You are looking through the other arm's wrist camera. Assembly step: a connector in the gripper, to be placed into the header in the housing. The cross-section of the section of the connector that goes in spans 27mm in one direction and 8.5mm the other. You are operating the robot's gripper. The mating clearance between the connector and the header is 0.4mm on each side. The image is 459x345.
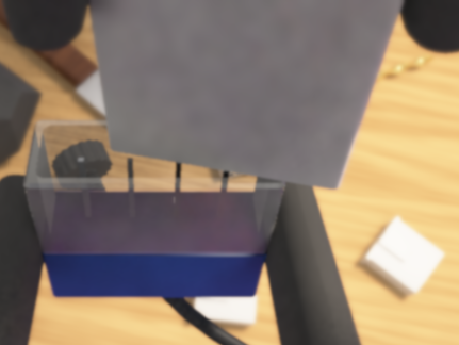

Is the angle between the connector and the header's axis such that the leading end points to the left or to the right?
Right
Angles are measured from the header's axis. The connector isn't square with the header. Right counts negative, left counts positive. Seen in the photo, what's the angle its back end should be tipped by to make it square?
-2°
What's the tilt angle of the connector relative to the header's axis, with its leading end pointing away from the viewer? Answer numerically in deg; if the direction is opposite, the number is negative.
+3
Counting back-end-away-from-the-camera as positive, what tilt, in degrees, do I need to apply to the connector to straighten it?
3 degrees
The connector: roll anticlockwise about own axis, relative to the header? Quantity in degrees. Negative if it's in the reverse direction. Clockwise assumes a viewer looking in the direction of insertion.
-16
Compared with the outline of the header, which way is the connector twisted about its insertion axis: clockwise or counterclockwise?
It's twisted clockwise.
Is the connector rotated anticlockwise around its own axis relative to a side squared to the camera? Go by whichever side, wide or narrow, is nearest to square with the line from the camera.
No
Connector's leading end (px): (226, 145)
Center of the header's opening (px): (154, 150)
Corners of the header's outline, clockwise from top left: (43, 125), (265, 125), (274, 177), (34, 177)
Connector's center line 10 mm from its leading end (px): (232, 77)
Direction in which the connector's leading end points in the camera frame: [0.04, 0.55, 0.83]
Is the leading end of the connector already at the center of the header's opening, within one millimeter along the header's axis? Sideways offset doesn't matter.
Yes
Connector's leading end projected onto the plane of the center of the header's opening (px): (226, 150)
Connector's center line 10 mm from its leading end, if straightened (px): (236, 74)
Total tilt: 4 degrees
